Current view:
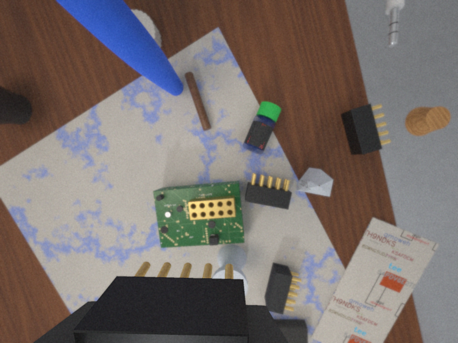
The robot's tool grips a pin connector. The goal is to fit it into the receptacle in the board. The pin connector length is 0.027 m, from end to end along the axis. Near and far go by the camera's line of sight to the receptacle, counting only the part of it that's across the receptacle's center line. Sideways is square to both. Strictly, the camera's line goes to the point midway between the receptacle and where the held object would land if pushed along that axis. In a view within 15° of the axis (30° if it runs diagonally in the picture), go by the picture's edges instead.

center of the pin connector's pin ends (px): (188, 275)
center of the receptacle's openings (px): (211, 209)
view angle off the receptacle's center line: 20 degrees
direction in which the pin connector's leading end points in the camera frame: [0.00, -0.20, 0.98]
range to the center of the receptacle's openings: 15.9 cm
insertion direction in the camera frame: [0.07, -0.09, 0.99]
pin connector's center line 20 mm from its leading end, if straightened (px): (166, 323)
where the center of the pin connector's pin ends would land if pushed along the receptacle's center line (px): (217, 209)

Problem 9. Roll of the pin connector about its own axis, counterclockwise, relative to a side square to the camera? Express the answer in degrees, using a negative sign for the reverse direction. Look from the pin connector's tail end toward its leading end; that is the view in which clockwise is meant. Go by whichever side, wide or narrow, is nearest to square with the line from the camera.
15

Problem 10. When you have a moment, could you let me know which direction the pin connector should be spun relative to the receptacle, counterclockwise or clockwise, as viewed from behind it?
Counterclockwise

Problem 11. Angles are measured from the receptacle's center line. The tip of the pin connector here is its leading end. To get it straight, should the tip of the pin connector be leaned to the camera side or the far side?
Lean it 4° to the far side.

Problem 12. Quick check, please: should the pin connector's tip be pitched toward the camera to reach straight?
No

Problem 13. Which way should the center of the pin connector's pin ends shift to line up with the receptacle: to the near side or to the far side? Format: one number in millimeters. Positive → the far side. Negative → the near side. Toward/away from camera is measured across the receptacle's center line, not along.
2.9

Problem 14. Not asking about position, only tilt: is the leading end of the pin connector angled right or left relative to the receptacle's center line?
left

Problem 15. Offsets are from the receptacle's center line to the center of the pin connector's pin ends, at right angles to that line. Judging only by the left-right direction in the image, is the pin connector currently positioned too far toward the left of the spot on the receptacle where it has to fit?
No

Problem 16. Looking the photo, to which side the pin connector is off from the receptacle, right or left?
Right
